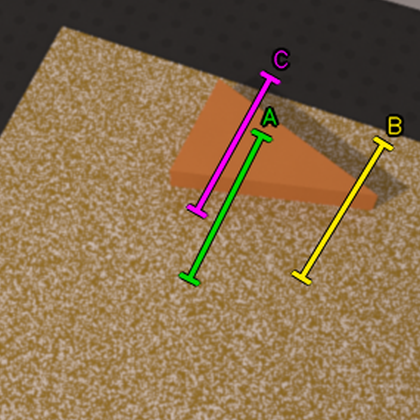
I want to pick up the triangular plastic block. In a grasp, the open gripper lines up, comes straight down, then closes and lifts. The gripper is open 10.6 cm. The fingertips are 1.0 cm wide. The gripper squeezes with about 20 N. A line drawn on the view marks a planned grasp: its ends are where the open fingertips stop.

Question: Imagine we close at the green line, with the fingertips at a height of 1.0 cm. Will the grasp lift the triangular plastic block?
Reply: No.
